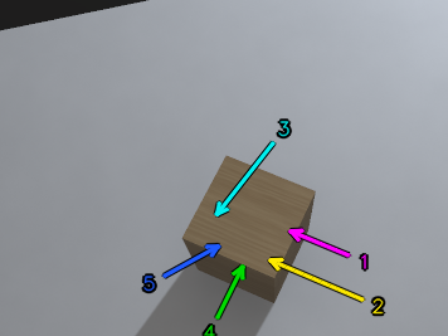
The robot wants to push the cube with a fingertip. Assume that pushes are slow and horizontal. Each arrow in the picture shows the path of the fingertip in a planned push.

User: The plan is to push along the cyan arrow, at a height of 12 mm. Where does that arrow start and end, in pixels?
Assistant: From [272, 143] to [217, 214]

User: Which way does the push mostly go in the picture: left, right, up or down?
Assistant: down

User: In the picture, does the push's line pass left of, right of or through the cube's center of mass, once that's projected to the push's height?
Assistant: Left of it

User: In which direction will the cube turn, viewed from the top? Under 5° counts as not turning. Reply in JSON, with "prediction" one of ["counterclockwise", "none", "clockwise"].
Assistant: {"prediction": "counterclockwise"}
